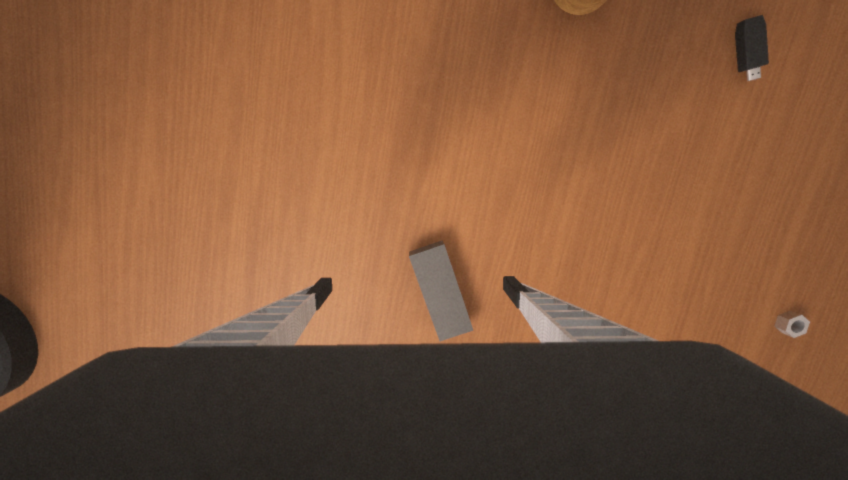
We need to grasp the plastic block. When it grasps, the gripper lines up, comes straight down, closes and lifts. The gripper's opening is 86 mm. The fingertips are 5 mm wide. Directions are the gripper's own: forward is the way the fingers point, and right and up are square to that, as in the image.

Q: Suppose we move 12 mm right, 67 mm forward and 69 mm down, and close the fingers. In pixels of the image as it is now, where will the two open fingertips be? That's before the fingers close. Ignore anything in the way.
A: (376, 344) and (493, 343)

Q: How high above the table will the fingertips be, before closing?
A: 8 mm

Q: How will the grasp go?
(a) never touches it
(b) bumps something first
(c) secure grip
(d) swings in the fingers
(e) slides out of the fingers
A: a

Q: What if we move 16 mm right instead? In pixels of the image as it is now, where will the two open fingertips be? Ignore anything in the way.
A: (365, 284) and (534, 282)

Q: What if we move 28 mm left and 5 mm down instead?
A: (276, 293) and (447, 292)

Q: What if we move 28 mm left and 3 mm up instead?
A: (275, 278) and (447, 276)

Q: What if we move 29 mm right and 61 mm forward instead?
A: (396, 255) and (522, 254)

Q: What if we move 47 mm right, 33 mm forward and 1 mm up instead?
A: (424, 264) and (566, 263)

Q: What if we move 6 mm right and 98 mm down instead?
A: (352, 453) and (505, 450)

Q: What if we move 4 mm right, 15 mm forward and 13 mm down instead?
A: (347, 298) and (501, 296)

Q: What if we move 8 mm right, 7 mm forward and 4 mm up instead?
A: (350, 273) and (514, 272)
